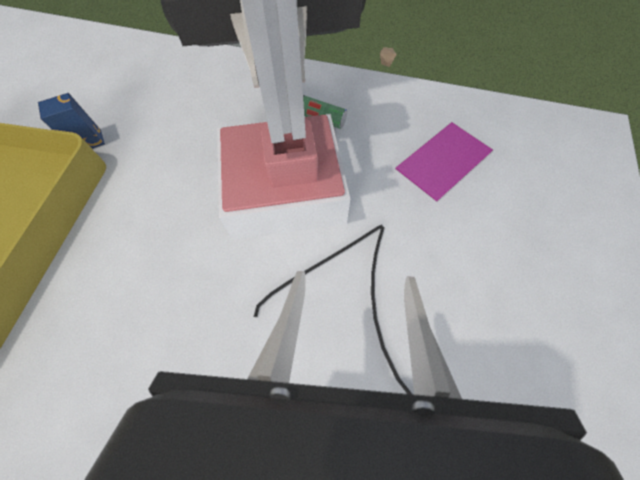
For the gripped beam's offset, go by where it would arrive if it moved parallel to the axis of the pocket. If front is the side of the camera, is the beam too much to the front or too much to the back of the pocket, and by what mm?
Too much to the front, 5.9 mm.
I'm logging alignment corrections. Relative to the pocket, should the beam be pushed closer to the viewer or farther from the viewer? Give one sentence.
It should be pushed farther from the viewer.
